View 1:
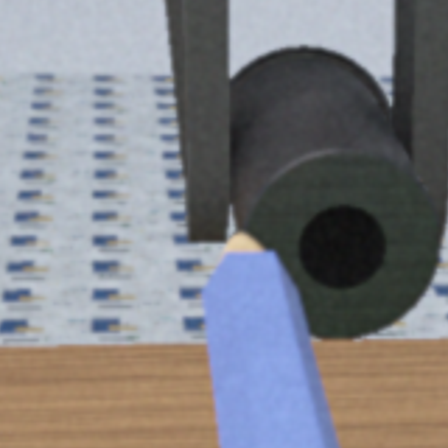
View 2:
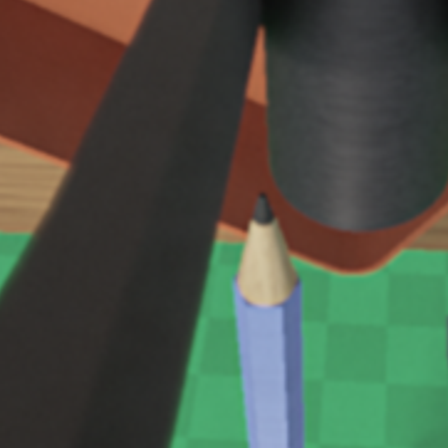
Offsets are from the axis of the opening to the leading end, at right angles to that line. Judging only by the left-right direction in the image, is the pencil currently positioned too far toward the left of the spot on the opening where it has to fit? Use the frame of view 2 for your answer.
Yes
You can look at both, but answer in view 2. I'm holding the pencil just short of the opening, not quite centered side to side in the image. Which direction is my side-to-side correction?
Rightward.
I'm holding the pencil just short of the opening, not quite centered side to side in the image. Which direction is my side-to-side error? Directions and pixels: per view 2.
Leftward.
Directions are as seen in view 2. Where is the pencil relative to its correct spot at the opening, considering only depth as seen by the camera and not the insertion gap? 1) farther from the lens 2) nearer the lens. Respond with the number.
2
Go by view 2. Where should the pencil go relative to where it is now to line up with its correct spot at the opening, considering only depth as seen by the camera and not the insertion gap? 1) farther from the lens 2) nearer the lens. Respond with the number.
1
